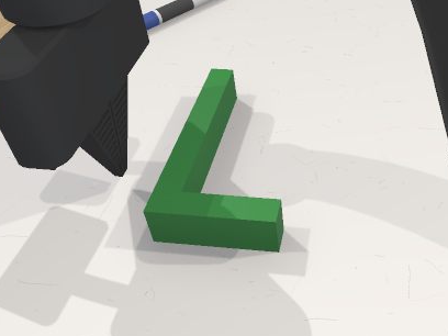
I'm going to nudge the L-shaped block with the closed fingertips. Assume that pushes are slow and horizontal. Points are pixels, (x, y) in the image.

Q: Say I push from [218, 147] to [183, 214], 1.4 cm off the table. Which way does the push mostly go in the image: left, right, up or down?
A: down

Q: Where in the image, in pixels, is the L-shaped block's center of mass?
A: [206, 165]

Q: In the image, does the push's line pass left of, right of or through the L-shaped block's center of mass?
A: Through it

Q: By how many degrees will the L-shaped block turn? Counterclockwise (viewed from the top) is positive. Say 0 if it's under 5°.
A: 0
